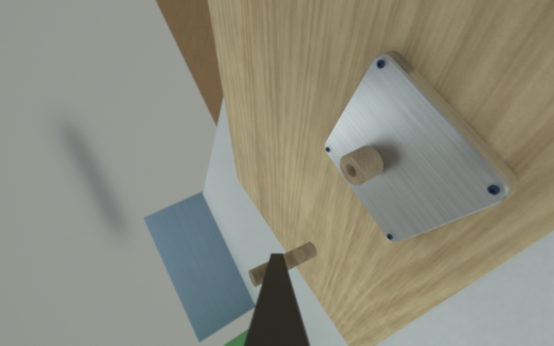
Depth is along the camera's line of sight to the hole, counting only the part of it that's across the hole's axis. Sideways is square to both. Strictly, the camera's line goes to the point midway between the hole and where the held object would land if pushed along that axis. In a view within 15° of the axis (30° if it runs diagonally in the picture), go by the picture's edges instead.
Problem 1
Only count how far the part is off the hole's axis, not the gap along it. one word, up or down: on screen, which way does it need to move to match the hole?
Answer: up
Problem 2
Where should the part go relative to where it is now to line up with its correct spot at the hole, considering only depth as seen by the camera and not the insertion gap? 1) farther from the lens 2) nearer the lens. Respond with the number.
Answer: 1
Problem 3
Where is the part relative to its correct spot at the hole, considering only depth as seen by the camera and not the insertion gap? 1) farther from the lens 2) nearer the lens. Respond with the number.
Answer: 2
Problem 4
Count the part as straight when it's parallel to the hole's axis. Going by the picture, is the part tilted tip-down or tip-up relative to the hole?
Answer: tip-down
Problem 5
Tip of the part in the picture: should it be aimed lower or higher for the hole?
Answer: higher
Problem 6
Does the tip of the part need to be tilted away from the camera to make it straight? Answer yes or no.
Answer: no
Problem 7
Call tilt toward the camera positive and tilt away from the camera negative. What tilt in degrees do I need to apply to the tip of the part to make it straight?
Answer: +5°
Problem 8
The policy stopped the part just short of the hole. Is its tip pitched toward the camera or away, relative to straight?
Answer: Its tip is pitched away from the camera.
